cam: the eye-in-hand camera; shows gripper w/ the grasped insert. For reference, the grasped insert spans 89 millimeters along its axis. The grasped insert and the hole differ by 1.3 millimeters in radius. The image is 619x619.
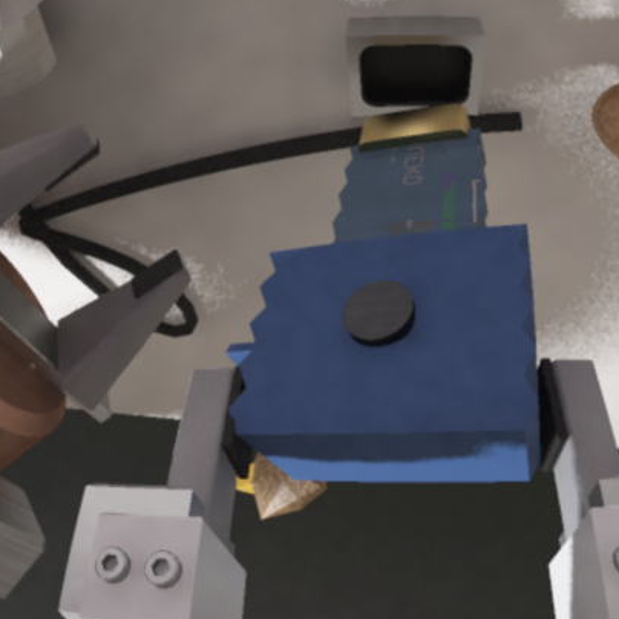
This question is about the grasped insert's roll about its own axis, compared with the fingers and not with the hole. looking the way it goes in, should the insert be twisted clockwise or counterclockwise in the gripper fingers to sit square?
clockwise

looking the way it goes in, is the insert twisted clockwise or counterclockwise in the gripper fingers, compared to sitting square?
counterclockwise

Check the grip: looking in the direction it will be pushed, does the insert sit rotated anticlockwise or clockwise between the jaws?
It sits rotated anticlockwise between the jaws.

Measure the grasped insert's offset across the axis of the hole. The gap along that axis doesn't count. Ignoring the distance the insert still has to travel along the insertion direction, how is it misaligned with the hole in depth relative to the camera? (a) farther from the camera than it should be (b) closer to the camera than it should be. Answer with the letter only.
a

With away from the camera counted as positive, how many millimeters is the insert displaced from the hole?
6.0 mm

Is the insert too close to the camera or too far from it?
Too far

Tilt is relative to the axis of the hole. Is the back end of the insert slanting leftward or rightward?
It slants leftward.

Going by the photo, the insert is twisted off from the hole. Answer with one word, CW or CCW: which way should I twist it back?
CW
